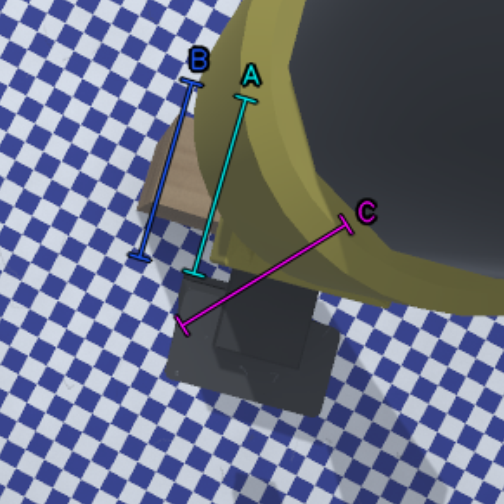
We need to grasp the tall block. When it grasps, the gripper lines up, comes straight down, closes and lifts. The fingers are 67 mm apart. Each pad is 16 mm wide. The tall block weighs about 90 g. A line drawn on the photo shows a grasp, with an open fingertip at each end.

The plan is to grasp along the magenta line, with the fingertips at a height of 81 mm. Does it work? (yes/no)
no
